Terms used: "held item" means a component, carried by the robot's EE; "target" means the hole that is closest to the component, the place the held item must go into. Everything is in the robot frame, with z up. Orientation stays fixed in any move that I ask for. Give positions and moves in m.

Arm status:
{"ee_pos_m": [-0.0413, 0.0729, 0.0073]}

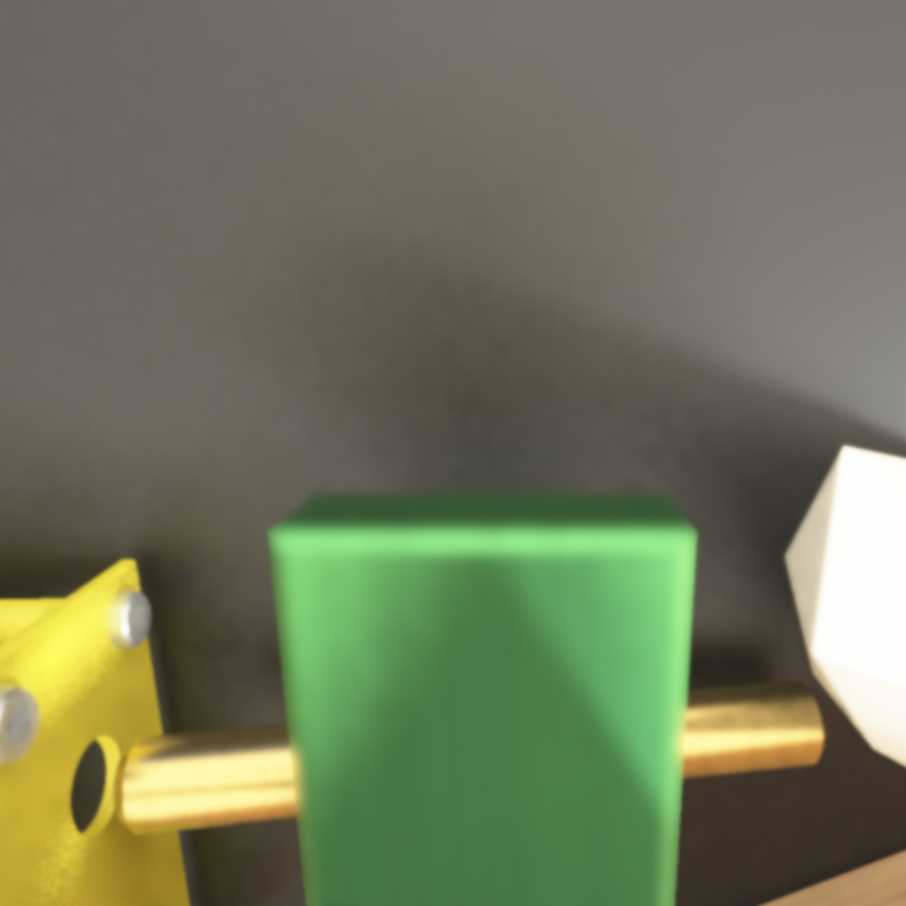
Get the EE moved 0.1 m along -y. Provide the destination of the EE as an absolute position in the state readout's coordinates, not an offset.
[-0.0413, -0.0271, 0.0073]
